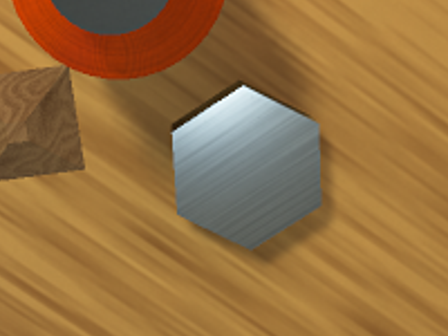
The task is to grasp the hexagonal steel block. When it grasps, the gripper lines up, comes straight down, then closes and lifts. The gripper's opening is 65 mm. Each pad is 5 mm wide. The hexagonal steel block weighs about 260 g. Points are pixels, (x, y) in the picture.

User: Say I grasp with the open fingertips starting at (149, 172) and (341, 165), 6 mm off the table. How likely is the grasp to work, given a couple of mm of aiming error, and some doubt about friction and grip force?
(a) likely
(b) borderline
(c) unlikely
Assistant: a
